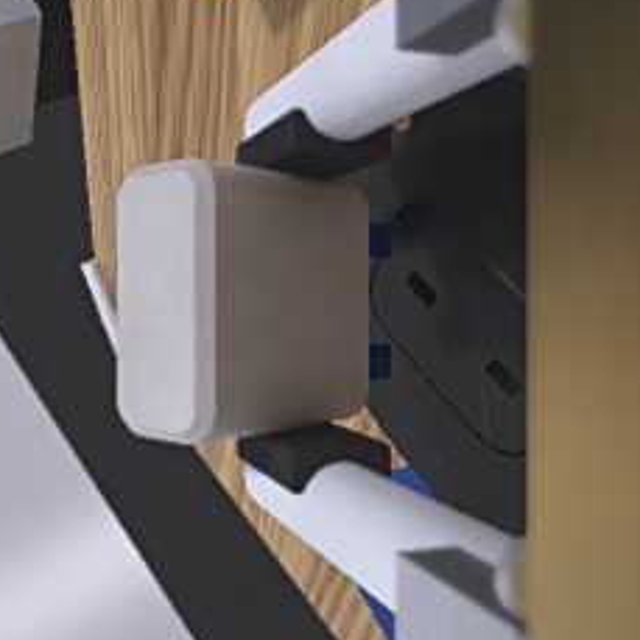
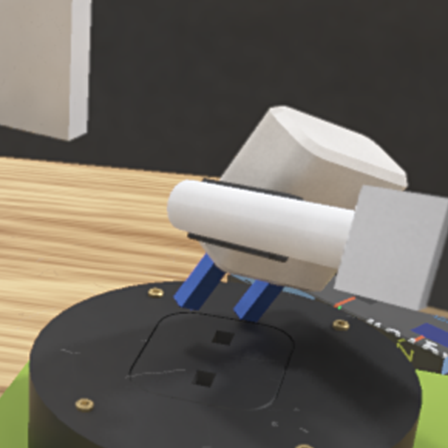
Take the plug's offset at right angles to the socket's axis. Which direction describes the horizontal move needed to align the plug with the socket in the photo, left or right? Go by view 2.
Right
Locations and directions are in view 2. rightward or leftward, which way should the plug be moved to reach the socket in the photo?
rightward
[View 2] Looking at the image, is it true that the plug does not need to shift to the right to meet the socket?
No
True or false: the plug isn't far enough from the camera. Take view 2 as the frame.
False
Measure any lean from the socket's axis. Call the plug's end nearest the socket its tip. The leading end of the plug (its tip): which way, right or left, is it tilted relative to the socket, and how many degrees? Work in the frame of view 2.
Left, 29°
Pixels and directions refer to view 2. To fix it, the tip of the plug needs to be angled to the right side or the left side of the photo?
It needs to be angled to the right side.
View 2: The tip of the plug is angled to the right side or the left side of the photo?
It is angled to the left side.
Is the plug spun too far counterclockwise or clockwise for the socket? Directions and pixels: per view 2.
Clockwise
